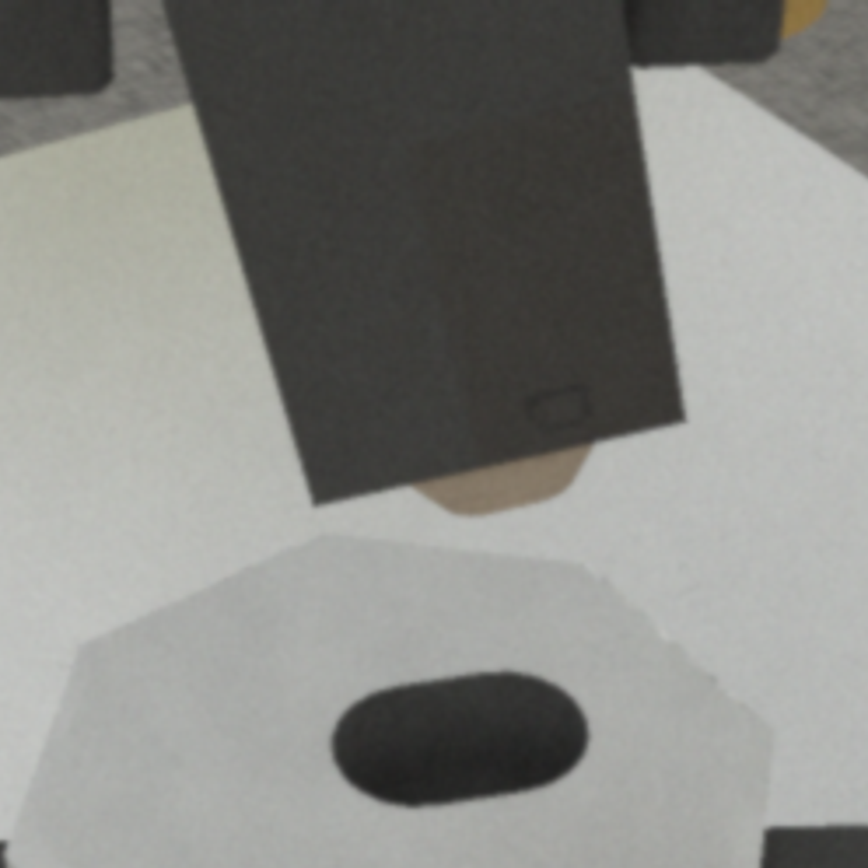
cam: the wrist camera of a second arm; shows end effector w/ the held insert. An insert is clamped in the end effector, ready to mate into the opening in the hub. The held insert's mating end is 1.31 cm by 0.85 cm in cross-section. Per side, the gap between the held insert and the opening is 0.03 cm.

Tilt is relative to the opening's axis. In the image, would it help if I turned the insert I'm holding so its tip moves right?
No
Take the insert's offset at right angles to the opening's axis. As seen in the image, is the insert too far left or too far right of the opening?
Too far right
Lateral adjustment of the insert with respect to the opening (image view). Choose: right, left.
Left
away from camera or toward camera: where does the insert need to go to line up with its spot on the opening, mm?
toward camera, 6 mm
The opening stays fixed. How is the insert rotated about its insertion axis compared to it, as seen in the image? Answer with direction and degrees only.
clockwise 7 degrees
